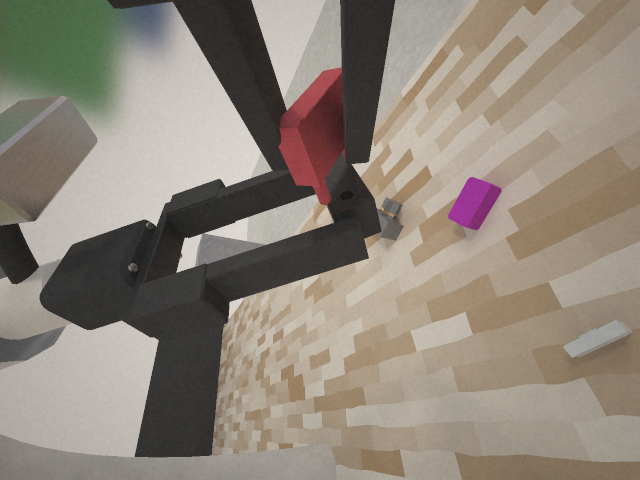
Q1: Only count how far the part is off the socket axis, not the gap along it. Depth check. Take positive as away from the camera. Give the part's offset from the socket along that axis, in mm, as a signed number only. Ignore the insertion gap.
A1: -5.8

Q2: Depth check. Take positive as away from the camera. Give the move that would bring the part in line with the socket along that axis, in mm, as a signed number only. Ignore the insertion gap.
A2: +5.8

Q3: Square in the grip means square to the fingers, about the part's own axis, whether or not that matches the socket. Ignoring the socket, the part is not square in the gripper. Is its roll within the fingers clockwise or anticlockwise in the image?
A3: Clockwise

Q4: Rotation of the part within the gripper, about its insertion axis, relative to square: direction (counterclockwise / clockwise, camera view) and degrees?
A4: clockwise, 25.0°

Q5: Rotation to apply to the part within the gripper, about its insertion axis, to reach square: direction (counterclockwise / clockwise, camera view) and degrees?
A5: counterclockwise, 25.0°

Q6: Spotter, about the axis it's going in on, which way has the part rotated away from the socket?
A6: Clockwise

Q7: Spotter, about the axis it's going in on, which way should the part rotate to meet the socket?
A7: Counterclockwise

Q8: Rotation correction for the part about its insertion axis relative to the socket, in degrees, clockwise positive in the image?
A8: -39.6
